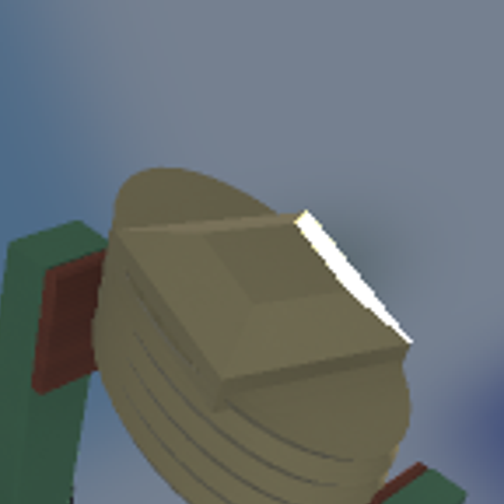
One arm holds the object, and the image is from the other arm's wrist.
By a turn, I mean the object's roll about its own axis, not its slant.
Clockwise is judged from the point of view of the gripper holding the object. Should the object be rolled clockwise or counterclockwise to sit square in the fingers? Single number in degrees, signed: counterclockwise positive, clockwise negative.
-19
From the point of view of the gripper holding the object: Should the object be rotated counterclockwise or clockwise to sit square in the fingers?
Clockwise
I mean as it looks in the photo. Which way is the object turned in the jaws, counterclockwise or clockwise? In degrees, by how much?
Clockwise, 19°
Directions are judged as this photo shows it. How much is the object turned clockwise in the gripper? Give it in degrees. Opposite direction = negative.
19
